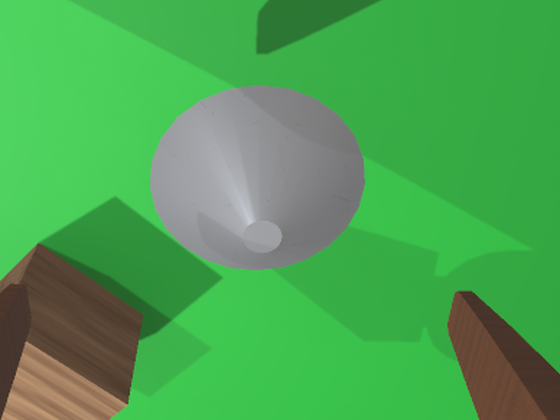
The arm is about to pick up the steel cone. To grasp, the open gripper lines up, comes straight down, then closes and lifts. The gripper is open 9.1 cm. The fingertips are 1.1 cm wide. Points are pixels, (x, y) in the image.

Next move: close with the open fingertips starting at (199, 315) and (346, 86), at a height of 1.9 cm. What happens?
It slips out of the fingers as they lift.
